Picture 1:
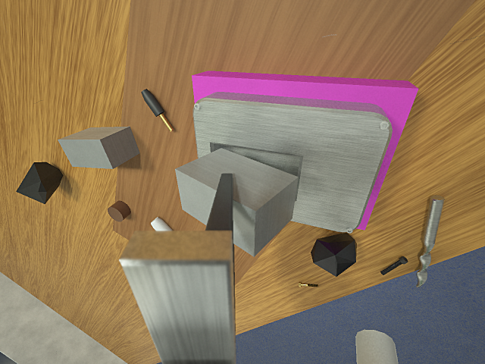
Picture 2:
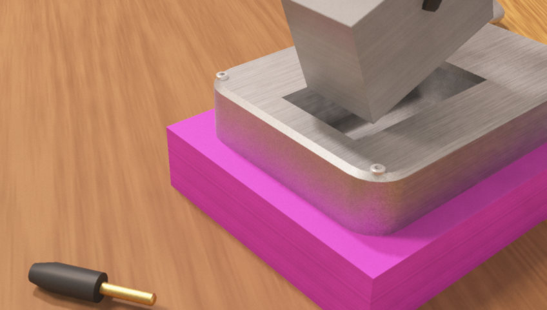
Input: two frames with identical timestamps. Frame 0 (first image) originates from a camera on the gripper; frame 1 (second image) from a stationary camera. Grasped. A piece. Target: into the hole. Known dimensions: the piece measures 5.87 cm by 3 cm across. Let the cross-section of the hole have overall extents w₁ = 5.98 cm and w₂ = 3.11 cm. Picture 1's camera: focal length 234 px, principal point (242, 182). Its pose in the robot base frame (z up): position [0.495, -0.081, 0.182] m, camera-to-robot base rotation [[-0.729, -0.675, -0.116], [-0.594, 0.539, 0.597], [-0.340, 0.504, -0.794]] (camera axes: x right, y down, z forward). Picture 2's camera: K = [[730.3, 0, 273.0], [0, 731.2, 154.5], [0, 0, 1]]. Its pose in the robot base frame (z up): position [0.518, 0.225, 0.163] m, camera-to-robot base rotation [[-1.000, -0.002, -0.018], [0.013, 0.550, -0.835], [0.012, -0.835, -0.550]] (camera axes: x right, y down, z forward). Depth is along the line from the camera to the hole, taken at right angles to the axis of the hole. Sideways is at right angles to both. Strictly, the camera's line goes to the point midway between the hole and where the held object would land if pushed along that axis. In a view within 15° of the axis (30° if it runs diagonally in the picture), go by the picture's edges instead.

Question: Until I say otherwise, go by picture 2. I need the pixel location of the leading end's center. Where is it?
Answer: (400, 53)
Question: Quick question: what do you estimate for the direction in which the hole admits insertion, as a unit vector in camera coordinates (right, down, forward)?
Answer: [-0.01, 0.84, 0.55]
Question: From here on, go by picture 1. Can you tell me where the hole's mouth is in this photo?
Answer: (253, 171)
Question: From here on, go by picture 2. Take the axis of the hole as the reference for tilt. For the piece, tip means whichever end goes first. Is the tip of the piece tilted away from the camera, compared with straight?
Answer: Yes
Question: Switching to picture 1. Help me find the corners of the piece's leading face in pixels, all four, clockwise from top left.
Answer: (221, 147), (298, 176), (292, 218), (223, 184)
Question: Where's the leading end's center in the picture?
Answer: (255, 181)
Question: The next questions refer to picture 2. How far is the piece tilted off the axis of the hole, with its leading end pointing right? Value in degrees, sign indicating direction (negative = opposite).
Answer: 12.6
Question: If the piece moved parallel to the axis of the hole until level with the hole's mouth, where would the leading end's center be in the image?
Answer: (396, 83)
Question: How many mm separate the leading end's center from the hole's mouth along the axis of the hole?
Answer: 11 mm
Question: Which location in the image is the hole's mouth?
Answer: (386, 88)
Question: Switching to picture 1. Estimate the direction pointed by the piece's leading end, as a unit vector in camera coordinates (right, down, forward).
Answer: [0.65, -0.41, 0.64]
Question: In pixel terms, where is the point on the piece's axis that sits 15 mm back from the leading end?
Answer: (239, 191)
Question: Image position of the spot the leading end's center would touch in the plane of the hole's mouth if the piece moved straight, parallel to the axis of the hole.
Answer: (260, 173)
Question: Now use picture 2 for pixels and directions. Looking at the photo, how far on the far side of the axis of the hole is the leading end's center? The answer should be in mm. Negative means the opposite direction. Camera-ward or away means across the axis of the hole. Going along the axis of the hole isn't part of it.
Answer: 4
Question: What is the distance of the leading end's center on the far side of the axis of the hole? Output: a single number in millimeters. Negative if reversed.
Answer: 4
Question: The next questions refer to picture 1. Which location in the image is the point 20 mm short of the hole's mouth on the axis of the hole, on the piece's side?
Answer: (243, 186)
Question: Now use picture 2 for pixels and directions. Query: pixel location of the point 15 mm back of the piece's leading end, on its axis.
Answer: (394, 17)
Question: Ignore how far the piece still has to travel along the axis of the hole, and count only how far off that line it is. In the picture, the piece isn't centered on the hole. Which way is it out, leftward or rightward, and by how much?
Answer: Rightward, 3 mm
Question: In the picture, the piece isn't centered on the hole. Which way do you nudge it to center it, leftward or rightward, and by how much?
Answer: Leftward, 3 mm
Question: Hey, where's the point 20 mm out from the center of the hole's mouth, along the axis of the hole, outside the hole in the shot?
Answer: (392, 33)
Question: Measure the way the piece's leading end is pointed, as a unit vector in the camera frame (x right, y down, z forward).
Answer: [0.25, 0.66, 0.71]
